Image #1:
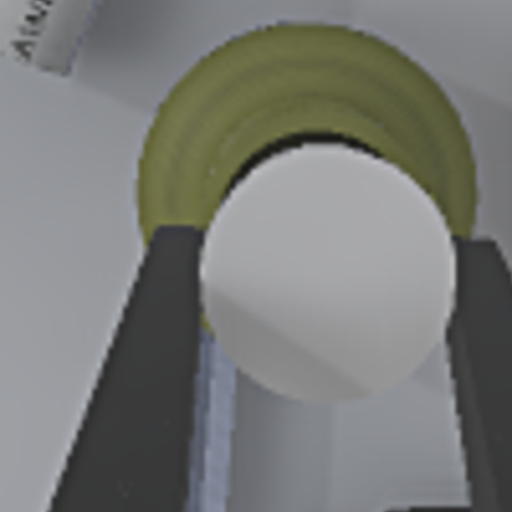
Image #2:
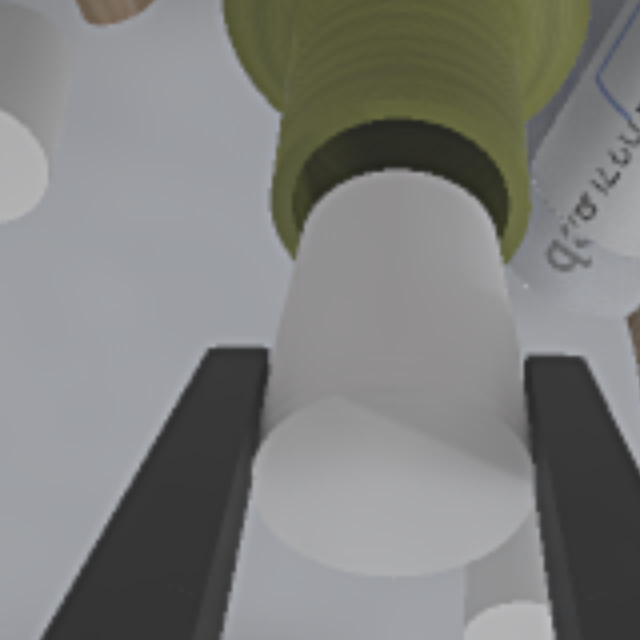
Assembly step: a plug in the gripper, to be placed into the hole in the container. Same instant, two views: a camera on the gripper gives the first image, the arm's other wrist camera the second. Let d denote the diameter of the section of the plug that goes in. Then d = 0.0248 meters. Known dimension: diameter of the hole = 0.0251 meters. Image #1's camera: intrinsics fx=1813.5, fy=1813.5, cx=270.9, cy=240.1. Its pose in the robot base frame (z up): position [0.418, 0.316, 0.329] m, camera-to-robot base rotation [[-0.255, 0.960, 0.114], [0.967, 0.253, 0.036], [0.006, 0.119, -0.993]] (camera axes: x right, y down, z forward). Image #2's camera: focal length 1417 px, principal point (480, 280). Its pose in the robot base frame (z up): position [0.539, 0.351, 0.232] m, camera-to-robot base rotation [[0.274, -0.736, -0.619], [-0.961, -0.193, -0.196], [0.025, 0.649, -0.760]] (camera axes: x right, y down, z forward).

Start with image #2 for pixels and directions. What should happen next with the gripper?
It's lined up and straight, so guide it straight in.
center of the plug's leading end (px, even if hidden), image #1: (318, 237)
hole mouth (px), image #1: (316, 230)
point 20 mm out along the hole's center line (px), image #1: (321, 249)
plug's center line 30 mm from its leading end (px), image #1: (326, 270)
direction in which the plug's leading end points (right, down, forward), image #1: [0.00, -0.12, 0.99]
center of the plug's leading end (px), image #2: (399, 249)
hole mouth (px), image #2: (401, 208)
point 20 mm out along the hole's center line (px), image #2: (397, 325)
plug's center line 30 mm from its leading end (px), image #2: (394, 449)
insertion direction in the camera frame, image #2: [-0.03, -0.65, 0.76]
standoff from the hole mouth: 8 mm
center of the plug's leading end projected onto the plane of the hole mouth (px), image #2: (401, 208)
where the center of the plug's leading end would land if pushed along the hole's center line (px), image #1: (316, 230)
